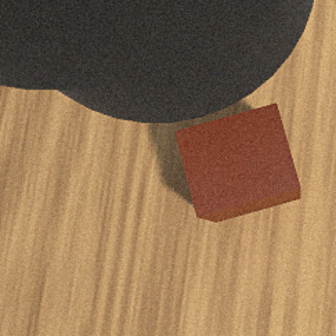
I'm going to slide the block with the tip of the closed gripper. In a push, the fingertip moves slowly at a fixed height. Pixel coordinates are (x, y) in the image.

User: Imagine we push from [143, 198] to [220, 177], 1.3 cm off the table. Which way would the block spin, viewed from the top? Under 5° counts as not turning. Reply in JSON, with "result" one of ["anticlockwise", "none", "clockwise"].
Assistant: {"result": "none"}
